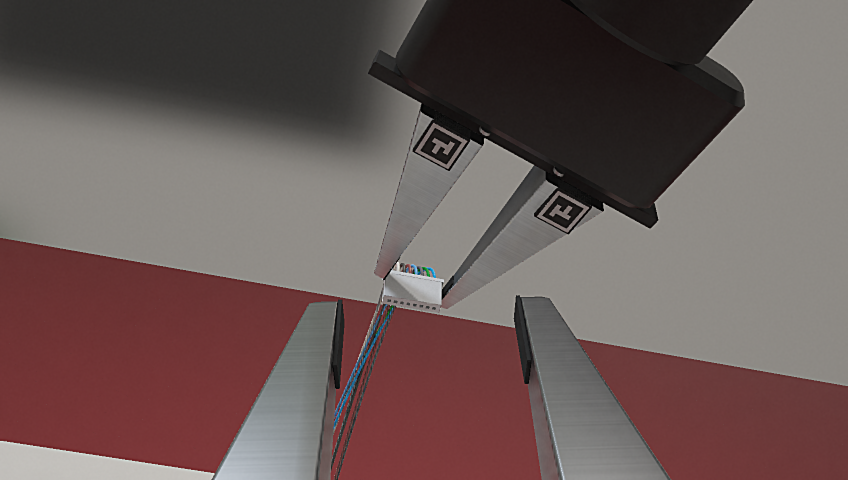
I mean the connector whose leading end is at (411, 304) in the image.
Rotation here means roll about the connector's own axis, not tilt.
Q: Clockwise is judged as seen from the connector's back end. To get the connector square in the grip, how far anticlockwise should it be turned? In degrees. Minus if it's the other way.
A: 17
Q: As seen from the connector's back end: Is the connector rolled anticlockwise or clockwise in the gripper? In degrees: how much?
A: Clockwise, 17°
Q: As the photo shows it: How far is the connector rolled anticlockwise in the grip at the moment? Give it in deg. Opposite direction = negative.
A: 17
